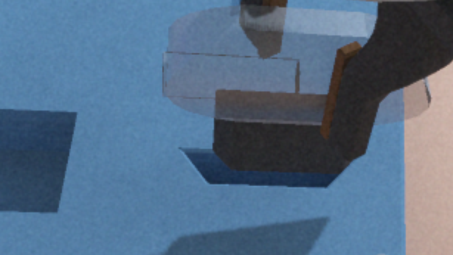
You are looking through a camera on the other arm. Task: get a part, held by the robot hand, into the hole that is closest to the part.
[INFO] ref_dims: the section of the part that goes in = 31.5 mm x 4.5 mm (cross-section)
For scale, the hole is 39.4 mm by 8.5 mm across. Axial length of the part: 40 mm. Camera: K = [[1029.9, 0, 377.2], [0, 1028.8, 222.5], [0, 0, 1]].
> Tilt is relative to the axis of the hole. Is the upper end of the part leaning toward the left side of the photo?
No
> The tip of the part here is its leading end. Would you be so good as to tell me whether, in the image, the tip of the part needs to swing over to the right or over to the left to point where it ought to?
It needs to swing 6° over to the right.
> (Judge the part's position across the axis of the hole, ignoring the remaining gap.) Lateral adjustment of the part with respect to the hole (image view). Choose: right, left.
Left
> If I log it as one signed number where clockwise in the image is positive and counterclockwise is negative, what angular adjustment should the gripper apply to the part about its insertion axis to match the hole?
5°
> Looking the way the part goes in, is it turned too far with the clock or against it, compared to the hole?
Against it
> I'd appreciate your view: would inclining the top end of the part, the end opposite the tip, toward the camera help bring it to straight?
Yes
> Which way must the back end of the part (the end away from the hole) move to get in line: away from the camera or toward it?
Toward it
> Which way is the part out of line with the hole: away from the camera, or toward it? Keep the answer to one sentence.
It is out of line toward the camera.
